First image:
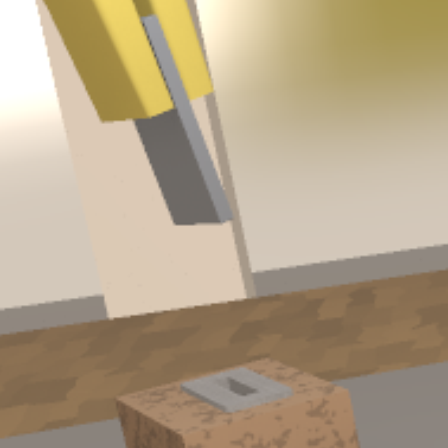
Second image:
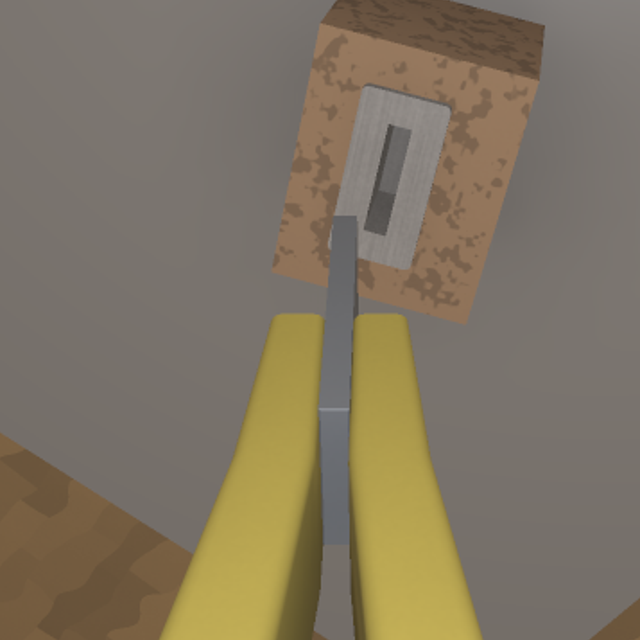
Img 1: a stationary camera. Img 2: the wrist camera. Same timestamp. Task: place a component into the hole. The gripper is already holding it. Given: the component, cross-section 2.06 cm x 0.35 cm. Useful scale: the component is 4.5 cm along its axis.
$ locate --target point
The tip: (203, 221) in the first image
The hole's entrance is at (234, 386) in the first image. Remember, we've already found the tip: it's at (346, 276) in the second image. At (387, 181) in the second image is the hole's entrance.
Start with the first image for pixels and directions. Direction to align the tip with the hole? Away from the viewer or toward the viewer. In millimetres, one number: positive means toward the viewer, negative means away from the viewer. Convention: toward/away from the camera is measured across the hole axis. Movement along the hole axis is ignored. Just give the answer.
-0.6
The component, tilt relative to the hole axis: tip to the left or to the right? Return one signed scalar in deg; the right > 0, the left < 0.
9
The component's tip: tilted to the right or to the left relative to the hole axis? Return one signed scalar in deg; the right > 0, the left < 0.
9
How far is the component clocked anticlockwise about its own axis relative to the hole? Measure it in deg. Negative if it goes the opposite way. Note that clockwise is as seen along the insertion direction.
12
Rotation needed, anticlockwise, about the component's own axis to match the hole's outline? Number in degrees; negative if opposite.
-12
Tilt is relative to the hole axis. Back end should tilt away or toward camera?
away
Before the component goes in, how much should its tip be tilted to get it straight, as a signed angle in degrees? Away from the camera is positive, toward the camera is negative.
-2°
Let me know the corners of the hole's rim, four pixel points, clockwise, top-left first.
(210, 381), (227, 376), (260, 391), (242, 396)
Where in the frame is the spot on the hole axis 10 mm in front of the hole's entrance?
(225, 343)
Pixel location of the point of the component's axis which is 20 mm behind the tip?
(170, 135)
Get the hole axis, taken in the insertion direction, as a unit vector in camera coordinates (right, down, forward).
[0.14, 0.94, 0.31]
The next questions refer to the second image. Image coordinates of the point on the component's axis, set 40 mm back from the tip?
(337, 450)
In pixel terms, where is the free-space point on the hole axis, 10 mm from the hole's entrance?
(378, 204)
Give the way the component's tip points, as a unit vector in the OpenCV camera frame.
[0.00, -0.51, 0.86]
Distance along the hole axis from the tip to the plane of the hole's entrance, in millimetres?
37.9 mm
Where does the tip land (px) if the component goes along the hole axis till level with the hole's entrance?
(384, 176)
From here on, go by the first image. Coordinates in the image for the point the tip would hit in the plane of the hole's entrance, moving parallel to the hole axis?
(238, 386)
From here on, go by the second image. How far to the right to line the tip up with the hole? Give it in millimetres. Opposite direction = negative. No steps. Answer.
0.8
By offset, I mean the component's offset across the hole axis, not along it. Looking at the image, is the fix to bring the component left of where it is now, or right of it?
The fix is to bring it right.
